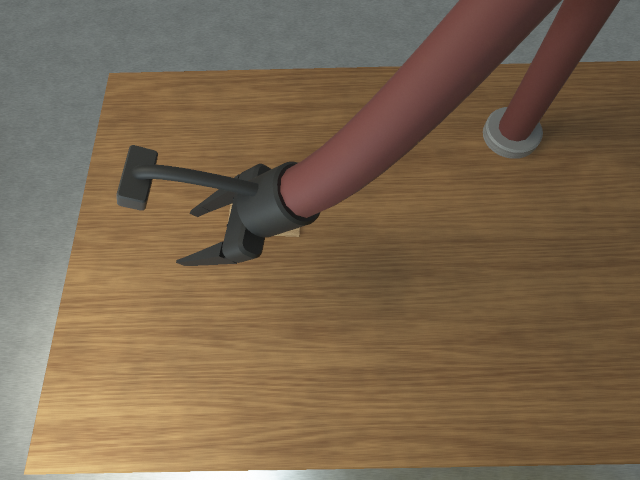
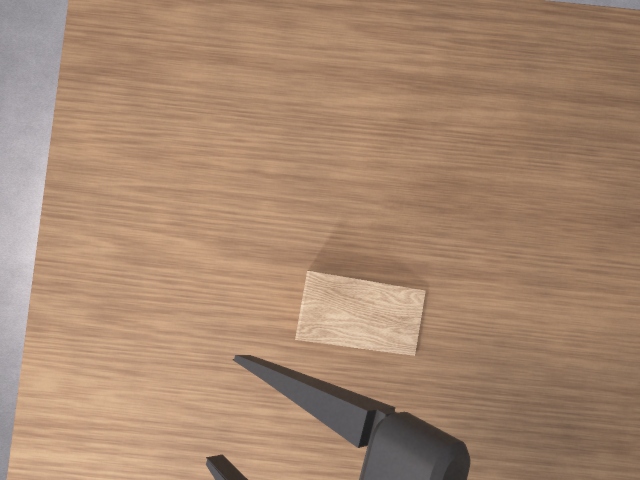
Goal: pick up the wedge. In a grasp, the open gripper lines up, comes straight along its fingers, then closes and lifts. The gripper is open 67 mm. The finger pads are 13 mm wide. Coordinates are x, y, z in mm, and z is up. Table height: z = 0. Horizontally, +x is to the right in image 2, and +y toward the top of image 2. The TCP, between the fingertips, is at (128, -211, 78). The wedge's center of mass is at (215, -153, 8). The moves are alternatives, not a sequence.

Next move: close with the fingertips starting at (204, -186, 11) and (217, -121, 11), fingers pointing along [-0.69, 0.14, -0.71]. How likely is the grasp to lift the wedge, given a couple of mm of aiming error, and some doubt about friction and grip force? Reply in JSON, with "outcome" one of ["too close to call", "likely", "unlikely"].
{"outcome": "likely"}

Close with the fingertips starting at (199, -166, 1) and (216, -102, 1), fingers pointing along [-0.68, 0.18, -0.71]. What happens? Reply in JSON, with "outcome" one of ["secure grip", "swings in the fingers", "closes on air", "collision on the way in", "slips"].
{"outcome": "collision on the way in"}

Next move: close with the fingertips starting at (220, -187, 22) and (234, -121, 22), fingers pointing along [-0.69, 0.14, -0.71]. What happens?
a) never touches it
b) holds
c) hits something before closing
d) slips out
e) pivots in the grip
a
